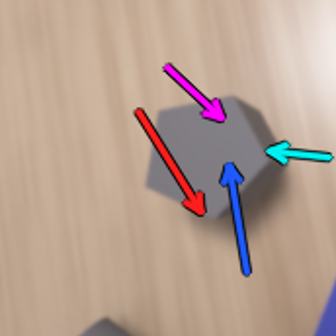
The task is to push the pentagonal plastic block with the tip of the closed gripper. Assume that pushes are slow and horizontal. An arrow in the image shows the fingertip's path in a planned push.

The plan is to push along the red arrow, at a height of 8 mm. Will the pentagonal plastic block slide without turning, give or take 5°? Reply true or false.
false
